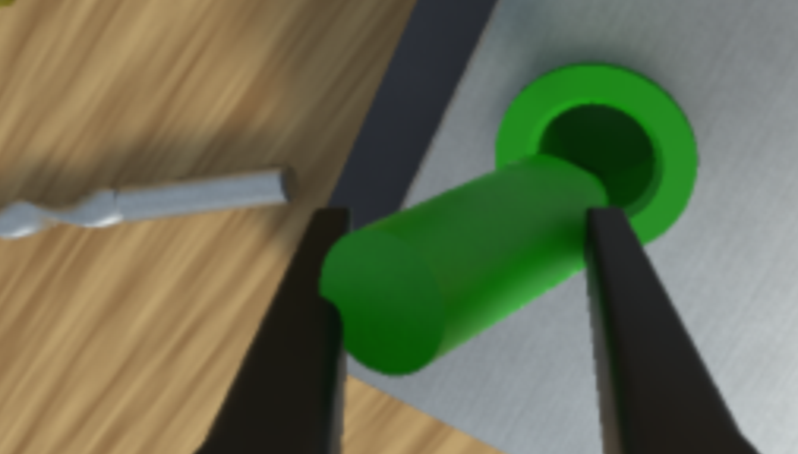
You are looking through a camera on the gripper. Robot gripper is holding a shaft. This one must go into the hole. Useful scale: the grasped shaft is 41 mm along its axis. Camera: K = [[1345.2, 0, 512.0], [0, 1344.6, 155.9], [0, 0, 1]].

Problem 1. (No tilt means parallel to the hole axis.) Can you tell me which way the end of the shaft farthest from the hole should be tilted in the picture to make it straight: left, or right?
Right
